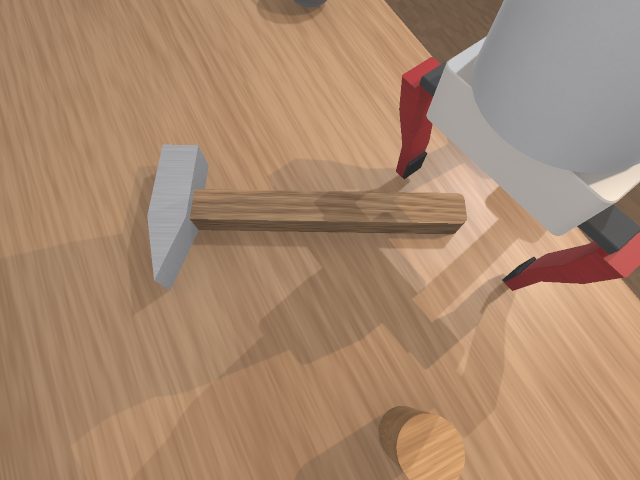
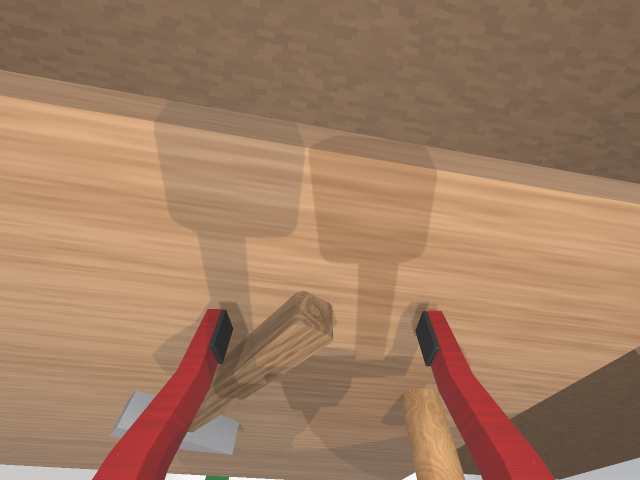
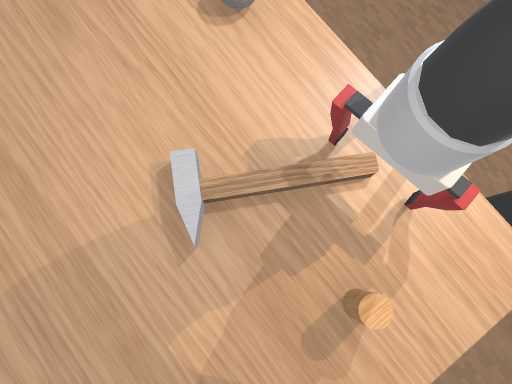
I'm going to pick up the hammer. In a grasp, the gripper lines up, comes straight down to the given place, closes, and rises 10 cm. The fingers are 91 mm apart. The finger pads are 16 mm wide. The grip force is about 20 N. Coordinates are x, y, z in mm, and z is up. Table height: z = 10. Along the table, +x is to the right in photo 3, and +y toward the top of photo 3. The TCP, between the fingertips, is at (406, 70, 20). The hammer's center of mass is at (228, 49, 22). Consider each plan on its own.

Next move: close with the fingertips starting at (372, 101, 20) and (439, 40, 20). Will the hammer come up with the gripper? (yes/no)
no

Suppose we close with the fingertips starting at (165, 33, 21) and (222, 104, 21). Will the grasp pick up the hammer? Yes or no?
No

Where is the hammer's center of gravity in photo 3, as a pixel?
(200, 188)

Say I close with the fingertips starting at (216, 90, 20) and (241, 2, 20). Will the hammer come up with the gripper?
Yes

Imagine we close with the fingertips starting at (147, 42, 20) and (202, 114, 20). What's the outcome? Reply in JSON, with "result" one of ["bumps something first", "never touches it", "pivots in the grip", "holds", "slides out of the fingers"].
{"result": "never touches it"}

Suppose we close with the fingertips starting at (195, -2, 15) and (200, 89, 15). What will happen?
It slips out as the fingers close.

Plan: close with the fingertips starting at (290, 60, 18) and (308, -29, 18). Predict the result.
A finger hits the hammer on the way in.

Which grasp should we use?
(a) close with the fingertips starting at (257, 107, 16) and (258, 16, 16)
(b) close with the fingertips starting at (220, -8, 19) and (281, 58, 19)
(a)
